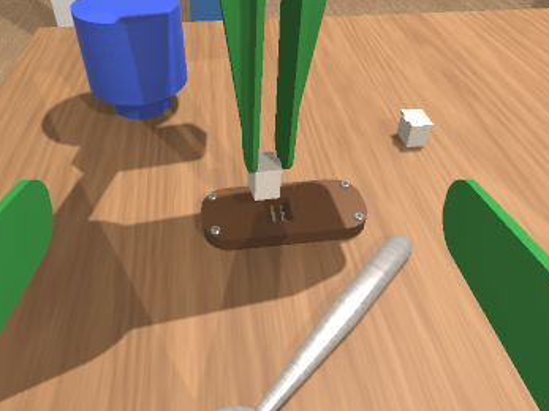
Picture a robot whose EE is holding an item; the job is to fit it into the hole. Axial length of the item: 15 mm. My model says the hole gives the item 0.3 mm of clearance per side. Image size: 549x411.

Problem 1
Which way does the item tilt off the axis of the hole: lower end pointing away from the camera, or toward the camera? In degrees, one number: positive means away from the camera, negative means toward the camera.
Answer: -9
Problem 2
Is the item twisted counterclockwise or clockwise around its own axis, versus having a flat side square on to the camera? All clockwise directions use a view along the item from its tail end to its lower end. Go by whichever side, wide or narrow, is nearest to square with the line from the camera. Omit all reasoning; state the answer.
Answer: Counterclockwise
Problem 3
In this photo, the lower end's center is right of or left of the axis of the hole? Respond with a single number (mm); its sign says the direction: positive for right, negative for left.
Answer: -6.9
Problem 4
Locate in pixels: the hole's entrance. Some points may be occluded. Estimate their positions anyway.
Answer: [278, 209]
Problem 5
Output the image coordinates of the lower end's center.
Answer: [263, 190]
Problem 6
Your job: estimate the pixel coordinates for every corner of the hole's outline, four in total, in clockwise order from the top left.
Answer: [263, 199], [287, 197], [294, 220], [268, 222]
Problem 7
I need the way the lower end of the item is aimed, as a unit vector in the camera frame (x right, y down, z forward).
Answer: [-0.02, 0.85, 0.52]
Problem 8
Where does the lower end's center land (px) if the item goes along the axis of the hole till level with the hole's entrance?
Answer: [262, 206]
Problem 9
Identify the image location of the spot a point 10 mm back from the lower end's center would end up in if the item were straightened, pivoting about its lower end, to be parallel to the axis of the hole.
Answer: [263, 173]
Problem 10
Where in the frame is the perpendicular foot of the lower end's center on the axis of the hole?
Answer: [278, 193]
